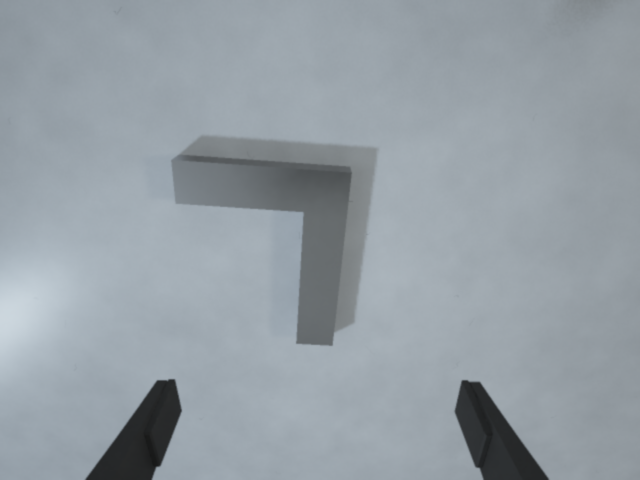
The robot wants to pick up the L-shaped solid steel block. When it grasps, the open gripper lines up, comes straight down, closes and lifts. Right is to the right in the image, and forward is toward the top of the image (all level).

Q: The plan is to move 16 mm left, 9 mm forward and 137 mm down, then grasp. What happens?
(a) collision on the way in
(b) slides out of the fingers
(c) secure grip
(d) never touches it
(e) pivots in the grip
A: c

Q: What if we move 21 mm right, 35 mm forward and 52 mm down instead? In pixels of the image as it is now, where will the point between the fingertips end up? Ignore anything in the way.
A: (369, 237)

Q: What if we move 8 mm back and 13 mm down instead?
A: (318, 382)

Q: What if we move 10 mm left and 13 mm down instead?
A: (293, 367)
